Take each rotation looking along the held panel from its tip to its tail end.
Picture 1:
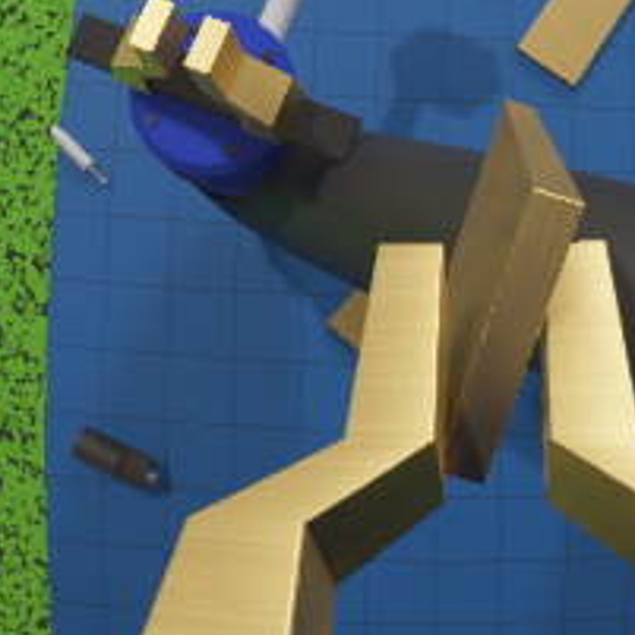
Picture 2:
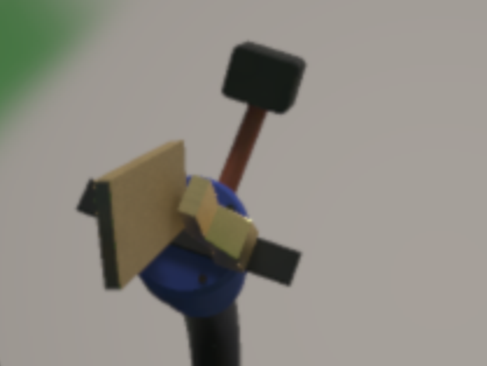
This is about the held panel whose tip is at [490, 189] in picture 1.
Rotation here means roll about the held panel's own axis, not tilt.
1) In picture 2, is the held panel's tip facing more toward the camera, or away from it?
toward

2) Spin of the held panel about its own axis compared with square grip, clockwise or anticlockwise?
anticlockwise

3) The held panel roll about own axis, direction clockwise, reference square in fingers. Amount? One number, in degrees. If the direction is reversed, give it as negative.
-19
